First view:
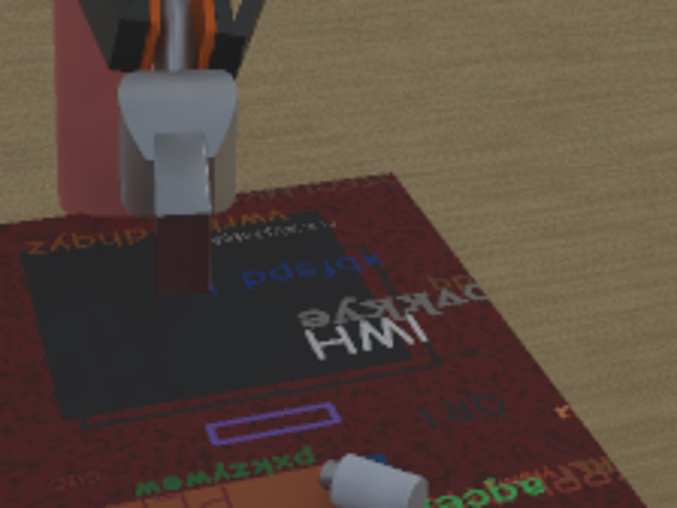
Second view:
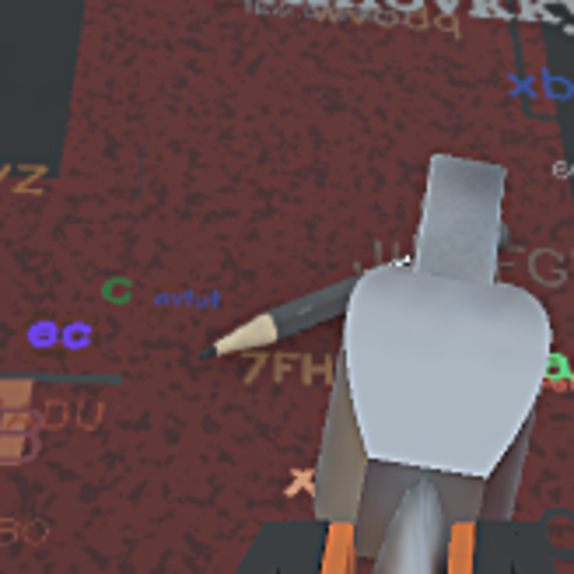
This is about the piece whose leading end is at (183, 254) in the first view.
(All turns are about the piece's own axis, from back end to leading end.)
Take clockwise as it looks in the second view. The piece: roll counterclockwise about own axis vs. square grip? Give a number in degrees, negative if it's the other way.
-11.7
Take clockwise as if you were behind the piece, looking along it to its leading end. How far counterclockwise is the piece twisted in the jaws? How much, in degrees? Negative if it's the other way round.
-11.7
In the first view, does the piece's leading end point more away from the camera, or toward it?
Toward
